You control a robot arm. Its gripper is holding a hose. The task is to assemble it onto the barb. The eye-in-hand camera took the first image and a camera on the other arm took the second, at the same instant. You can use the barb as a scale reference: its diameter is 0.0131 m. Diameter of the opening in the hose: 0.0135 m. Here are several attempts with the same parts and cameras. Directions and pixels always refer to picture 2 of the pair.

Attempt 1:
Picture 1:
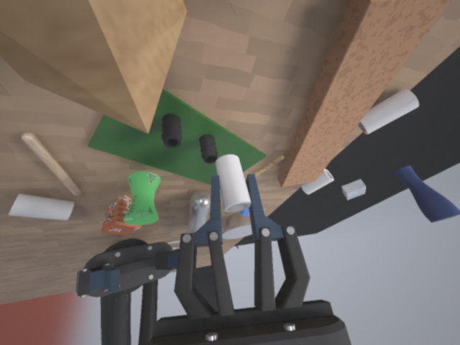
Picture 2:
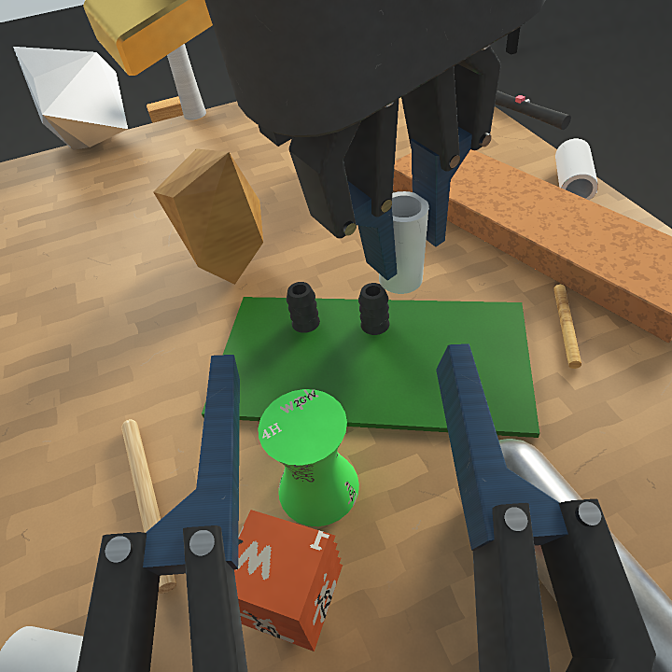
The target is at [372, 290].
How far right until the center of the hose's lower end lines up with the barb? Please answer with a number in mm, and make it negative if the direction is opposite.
-11.9

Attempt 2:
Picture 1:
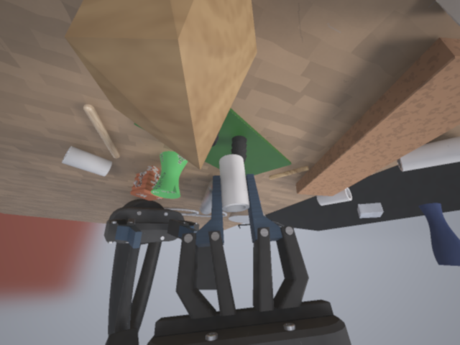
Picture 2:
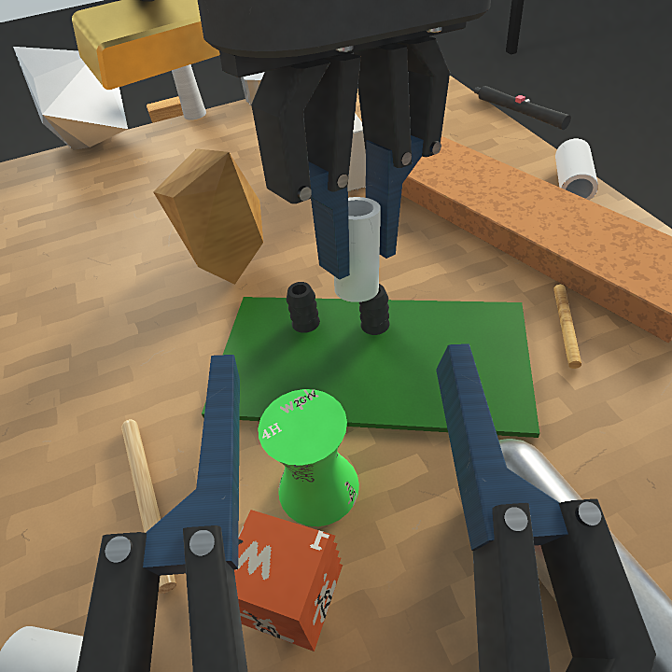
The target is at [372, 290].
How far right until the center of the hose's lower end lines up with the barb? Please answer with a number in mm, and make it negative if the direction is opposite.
6.8

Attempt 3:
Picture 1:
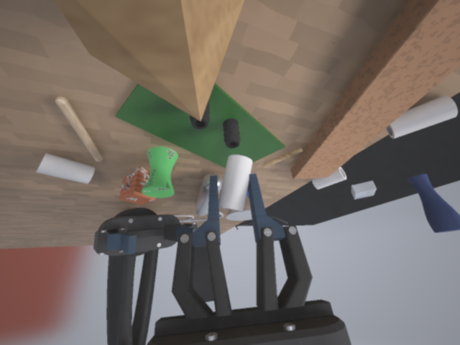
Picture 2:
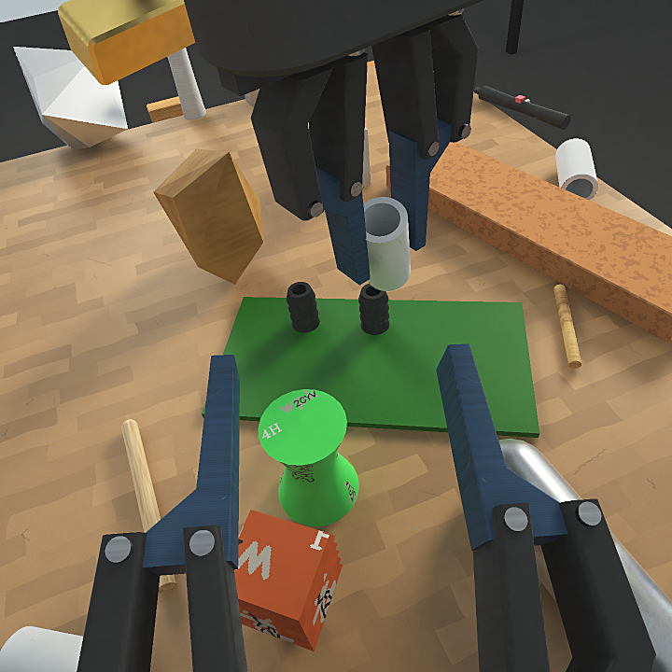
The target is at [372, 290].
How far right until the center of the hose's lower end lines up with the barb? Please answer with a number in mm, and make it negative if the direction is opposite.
-6.6

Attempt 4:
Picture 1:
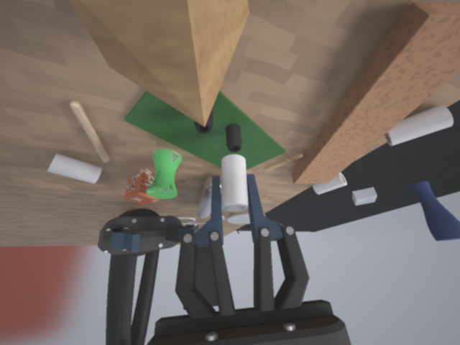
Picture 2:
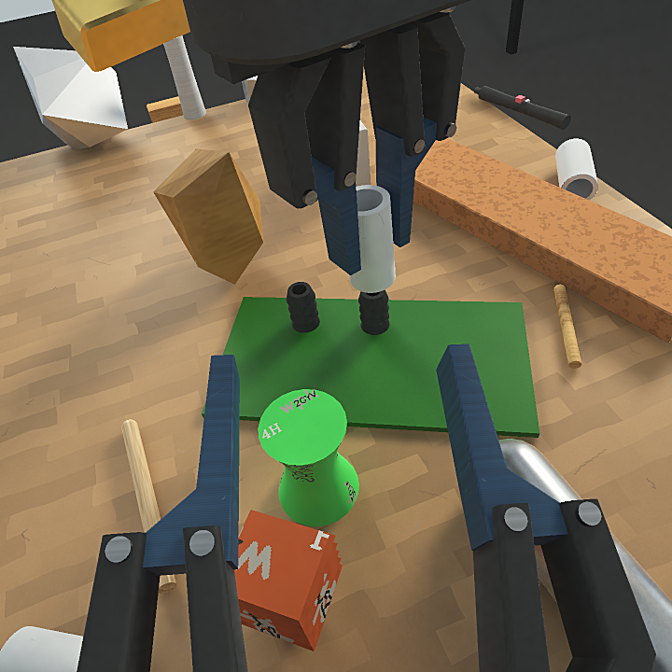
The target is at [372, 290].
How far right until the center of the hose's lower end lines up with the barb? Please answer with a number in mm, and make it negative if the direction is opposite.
-0.3

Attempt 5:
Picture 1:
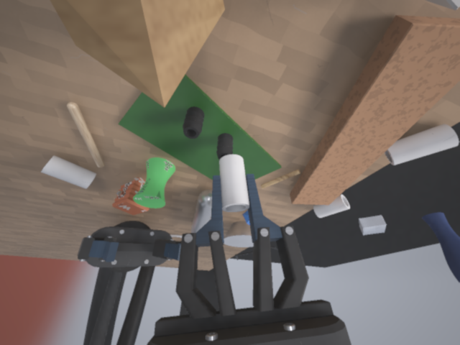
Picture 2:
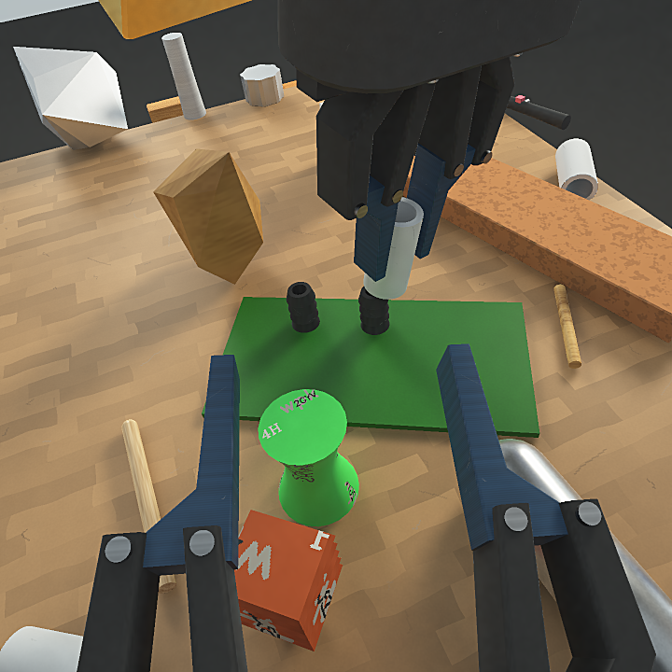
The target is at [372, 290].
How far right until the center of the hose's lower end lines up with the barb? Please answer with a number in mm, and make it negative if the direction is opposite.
-5.3

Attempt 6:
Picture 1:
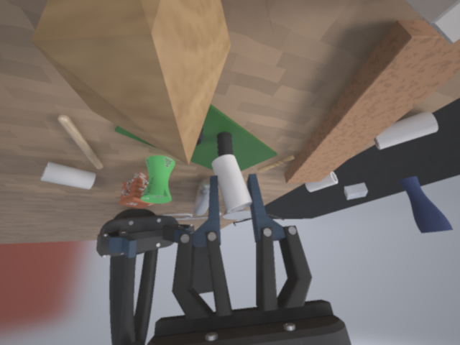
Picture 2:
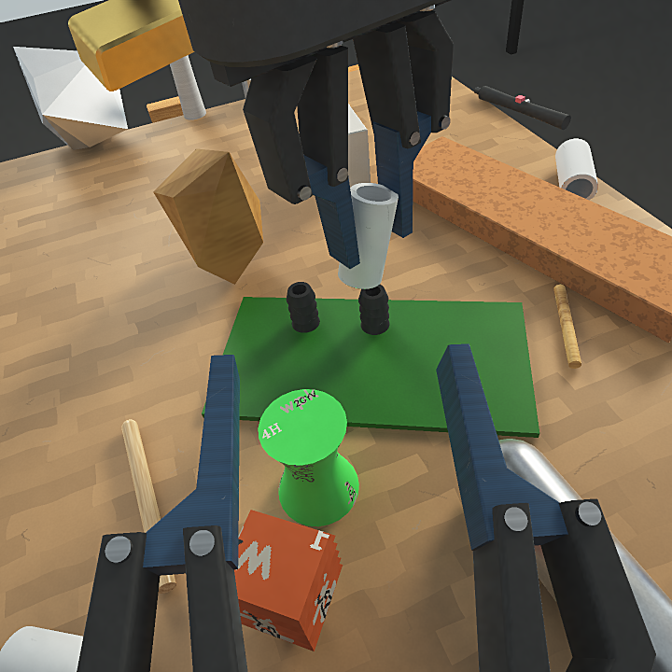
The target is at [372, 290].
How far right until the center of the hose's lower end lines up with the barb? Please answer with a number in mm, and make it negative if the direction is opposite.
5.0
